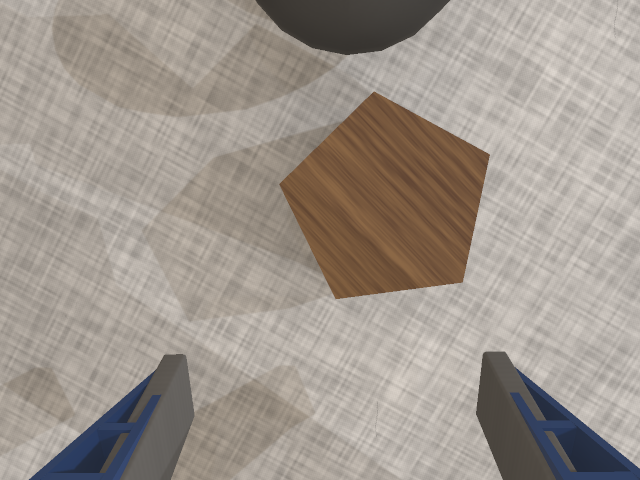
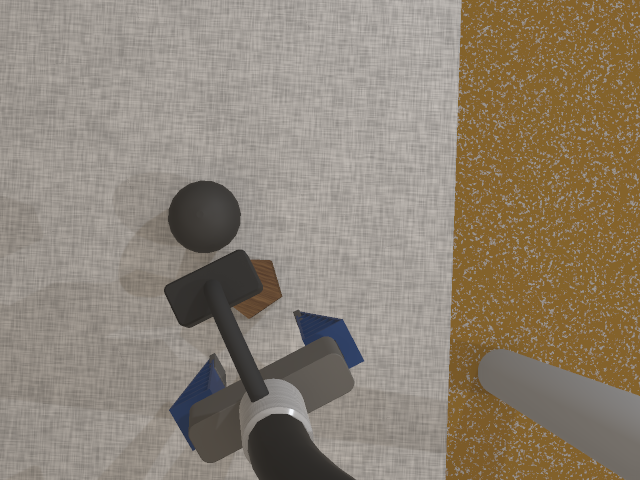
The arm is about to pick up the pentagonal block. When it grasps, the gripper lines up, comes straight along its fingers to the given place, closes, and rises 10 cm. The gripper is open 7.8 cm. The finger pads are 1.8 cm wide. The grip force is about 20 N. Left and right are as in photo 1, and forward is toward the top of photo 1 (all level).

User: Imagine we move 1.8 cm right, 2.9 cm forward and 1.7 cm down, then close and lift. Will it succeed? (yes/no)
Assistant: yes

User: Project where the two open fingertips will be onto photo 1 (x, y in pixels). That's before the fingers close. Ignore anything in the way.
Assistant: (264, 271) and (525, 267)

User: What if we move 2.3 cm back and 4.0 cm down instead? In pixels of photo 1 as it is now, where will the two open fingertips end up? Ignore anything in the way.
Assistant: (224, 401) and (442, 400)

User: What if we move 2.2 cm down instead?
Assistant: (210, 358) and (457, 356)
